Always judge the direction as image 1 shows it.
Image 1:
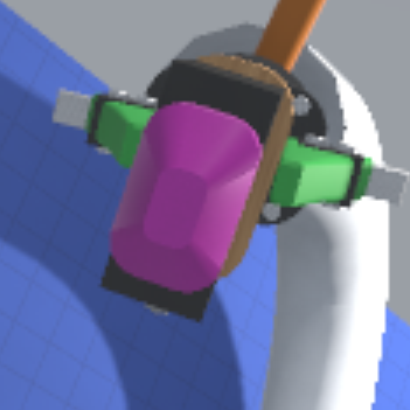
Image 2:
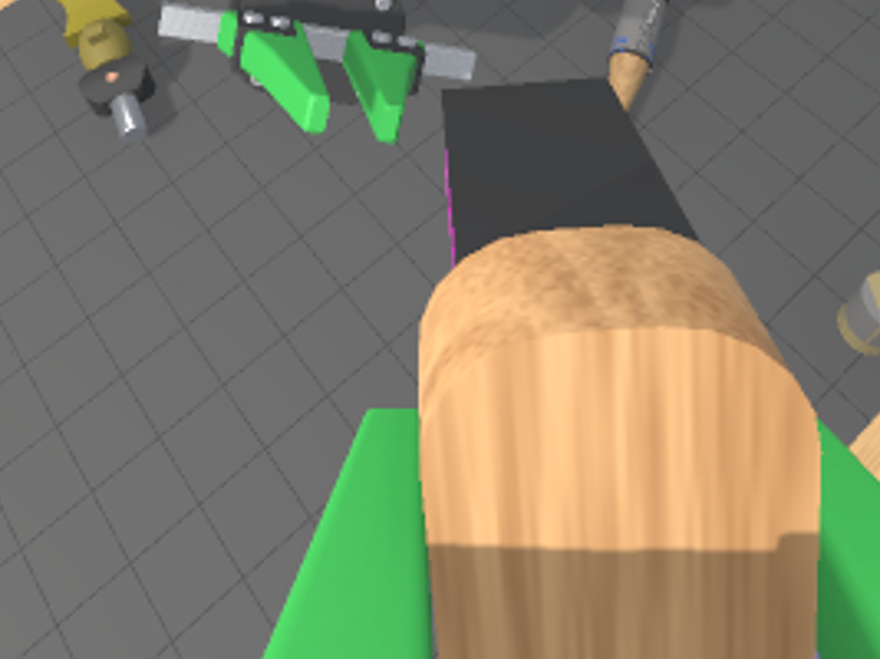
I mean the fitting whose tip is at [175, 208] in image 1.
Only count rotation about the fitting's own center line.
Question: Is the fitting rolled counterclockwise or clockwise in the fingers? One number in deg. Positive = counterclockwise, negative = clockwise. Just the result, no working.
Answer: -5

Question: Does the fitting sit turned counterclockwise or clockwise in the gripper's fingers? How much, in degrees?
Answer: clockwise, 5°

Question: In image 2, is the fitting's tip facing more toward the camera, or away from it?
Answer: away
